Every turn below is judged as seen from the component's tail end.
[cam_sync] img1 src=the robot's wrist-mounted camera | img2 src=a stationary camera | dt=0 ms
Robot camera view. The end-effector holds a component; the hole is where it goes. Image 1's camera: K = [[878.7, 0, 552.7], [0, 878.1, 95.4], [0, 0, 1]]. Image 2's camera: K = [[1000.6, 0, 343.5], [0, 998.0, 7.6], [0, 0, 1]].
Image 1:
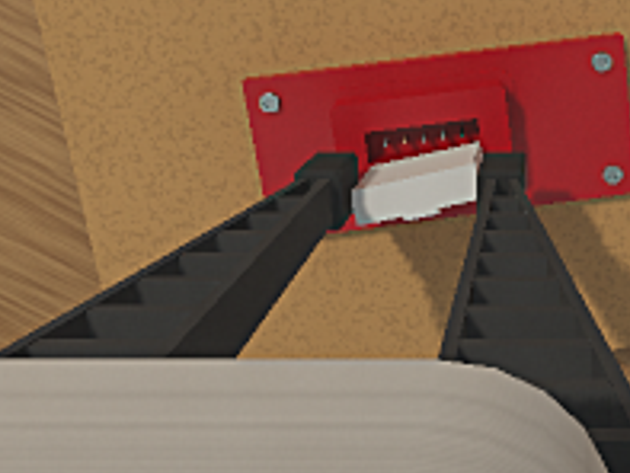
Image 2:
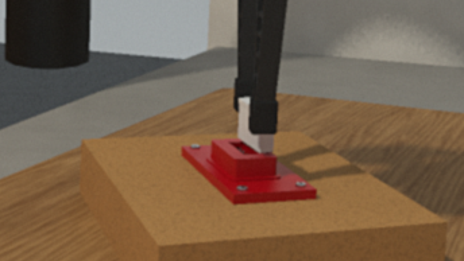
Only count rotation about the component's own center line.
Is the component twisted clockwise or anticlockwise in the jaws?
Anticlockwise
